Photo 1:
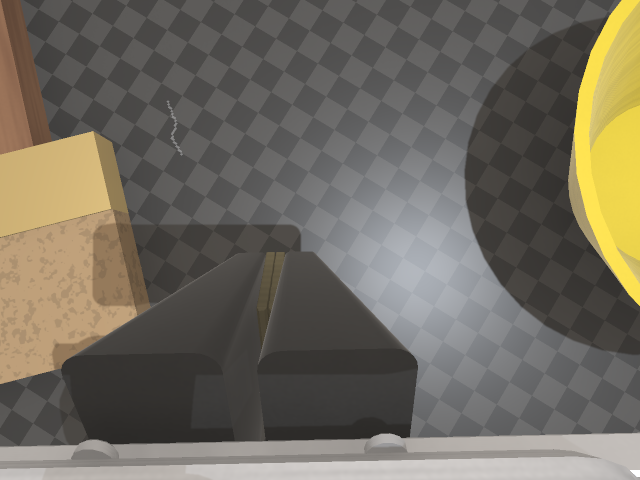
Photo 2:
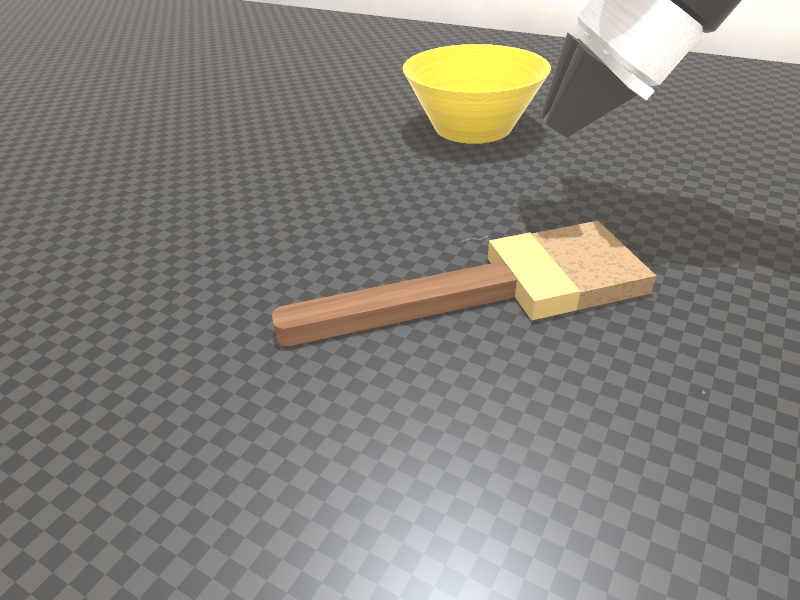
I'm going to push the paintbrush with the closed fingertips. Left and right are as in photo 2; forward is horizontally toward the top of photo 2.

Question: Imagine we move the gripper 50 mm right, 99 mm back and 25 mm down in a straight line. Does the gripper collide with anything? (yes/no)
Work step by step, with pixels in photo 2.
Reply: Path of the gripper's tip: (553, 127) to (681, 248)
Height above the table: 52 mm to 27 mm
Nothing is in the way.
Answer: no
